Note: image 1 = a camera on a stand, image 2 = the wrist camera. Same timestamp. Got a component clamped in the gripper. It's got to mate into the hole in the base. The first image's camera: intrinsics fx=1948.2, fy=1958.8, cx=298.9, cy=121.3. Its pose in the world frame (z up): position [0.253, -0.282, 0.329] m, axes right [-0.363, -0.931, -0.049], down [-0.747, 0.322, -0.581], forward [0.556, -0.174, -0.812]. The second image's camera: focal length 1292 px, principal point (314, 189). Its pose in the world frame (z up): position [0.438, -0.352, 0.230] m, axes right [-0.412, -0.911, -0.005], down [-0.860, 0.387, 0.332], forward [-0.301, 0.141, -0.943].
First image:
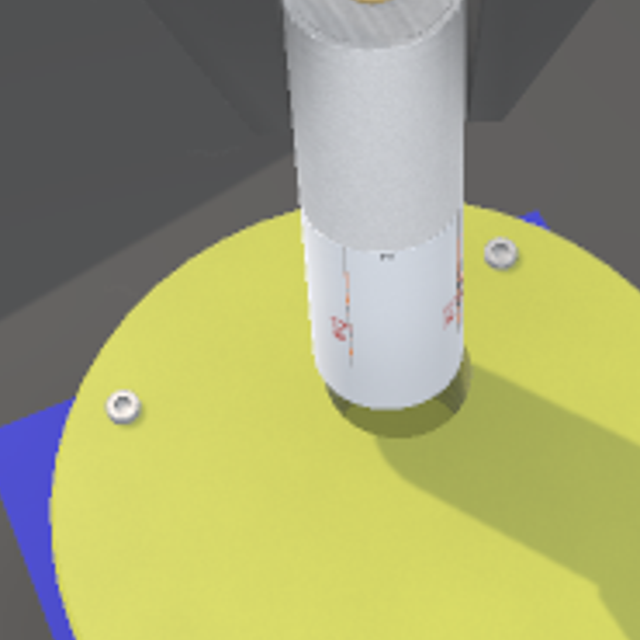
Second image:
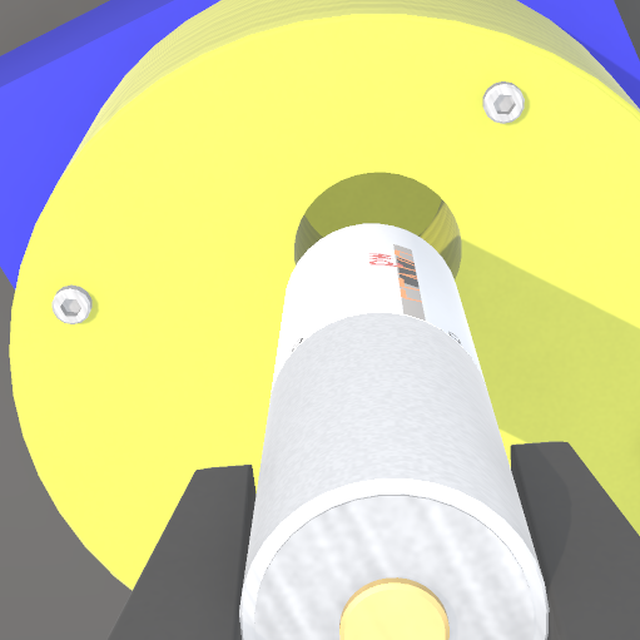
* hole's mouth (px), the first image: (397, 371)
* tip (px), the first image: (388, 348)
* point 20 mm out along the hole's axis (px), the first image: (396, 301)
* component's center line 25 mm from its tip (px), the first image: (383, 234)
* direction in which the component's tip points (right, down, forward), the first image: [0.06, 0.67, 0.74]
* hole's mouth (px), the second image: (377, 251)
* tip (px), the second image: (371, 307)
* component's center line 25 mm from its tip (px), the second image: (376, 382)
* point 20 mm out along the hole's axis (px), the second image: (385, 318)
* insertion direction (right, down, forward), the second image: [0.00, -0.33, 0.94]
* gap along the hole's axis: 1.14 cm
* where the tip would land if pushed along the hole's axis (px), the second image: (368, 270)
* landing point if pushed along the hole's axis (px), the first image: (389, 386)
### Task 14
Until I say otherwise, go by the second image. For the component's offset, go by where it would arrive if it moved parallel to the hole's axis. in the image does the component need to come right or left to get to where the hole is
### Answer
right
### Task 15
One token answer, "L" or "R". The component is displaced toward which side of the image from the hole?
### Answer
L
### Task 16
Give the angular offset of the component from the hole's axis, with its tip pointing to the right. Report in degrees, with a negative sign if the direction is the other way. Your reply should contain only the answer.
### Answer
0
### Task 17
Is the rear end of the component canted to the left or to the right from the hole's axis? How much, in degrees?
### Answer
0°
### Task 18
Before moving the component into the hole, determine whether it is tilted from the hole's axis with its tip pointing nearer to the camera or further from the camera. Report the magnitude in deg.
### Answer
further, 7°
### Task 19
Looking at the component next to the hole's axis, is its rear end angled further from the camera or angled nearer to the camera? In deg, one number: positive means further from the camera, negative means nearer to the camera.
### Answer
-7
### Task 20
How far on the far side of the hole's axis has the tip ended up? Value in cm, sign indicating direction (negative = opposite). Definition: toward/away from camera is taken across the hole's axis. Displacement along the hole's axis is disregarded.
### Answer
0.24
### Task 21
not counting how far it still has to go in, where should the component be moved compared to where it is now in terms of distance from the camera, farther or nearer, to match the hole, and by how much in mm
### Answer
nearer, 2.4 mm
